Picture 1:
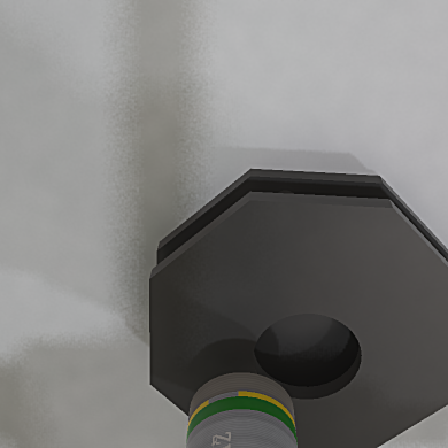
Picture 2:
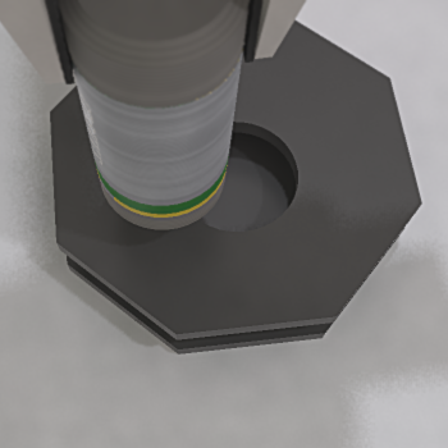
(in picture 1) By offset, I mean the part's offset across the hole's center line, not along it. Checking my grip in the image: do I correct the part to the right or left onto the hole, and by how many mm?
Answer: Right, 14.8 mm
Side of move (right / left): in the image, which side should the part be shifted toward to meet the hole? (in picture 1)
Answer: Right
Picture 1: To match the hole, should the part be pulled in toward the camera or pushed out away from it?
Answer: Pulled in
